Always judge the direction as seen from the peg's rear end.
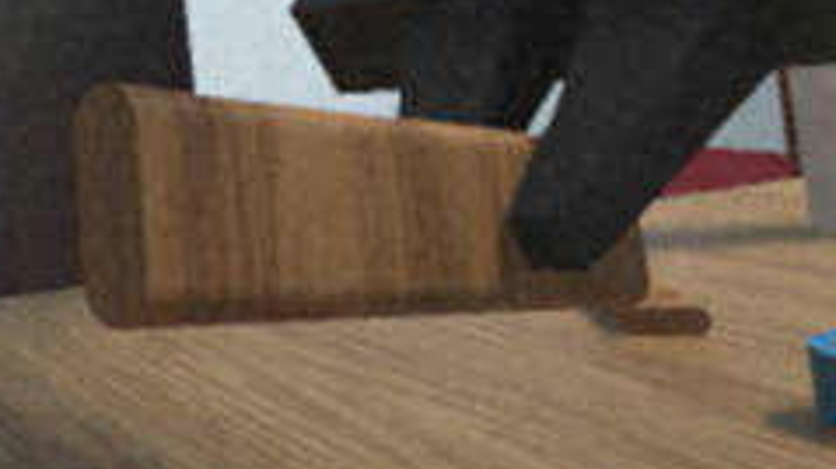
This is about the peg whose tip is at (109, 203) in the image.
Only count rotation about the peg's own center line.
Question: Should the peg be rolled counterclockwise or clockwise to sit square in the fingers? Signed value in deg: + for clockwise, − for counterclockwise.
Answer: -4
